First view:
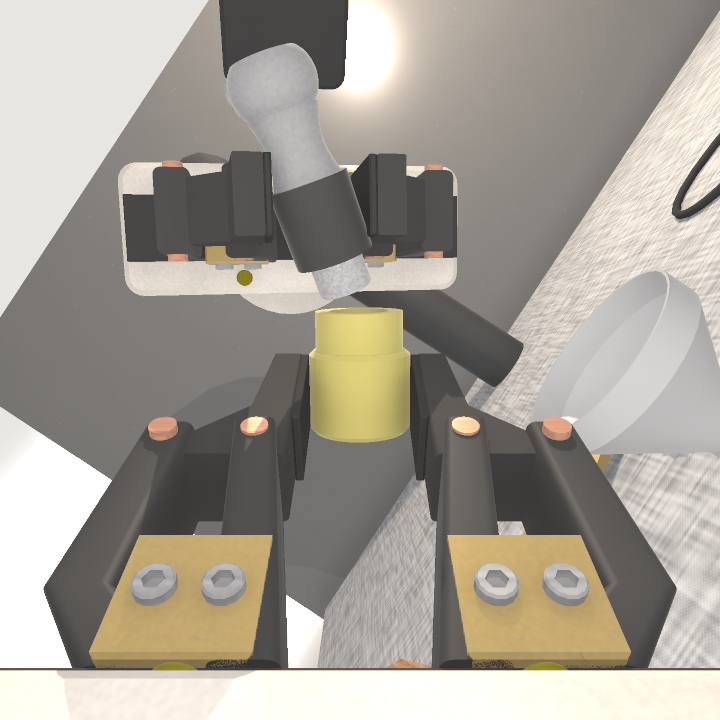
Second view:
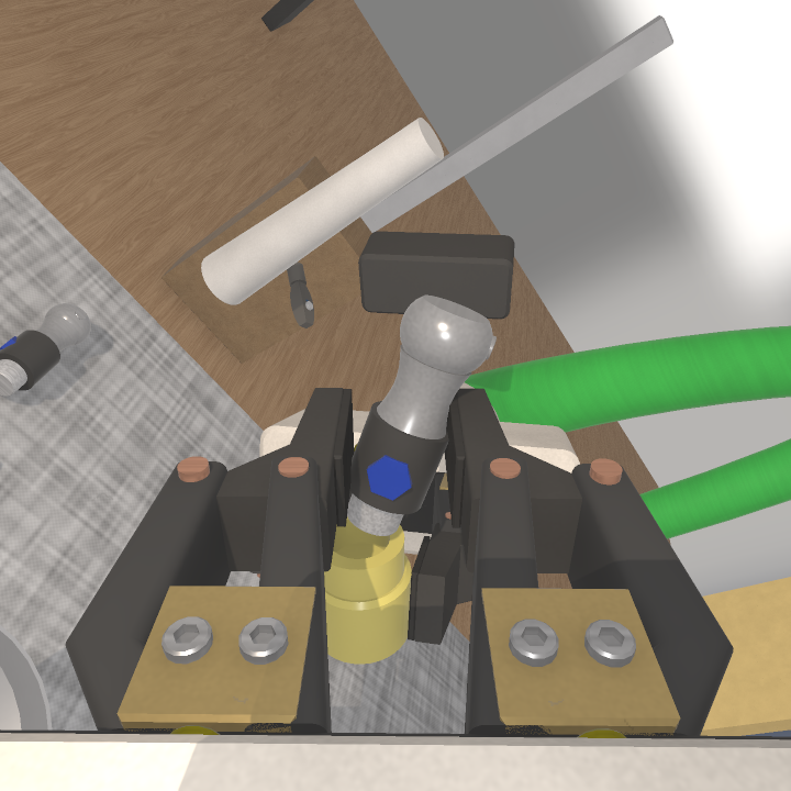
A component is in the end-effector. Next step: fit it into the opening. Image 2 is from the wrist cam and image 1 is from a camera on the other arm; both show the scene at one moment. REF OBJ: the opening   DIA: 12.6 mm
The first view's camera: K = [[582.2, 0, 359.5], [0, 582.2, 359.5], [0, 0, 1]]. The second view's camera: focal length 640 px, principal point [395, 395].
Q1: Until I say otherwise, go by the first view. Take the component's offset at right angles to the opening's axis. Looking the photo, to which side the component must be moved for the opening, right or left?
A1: Right
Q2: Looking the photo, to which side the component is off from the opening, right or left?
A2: Left
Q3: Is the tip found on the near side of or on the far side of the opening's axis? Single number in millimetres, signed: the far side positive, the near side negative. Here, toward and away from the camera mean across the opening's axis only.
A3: 0
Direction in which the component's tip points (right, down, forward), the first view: [0.32, 0.88, 0.35]
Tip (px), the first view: [346, 289]
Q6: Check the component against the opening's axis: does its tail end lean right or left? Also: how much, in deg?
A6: Left, 18 deg
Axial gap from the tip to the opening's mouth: 5 mm
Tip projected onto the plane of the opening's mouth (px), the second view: [372, 537]
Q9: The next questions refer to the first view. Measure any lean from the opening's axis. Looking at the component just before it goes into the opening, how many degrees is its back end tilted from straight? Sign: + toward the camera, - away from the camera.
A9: +12°
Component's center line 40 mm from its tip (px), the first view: [274, 88]
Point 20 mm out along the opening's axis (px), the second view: [356, 455]
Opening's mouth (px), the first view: [358, 310]
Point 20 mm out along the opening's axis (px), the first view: [357, 212]
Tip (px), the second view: [371, 520]
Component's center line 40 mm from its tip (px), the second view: [444, 337]
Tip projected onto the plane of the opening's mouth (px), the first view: [346, 311]
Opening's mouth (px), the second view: [359, 537]
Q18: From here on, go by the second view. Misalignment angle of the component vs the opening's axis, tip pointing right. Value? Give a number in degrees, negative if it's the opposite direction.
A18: -20
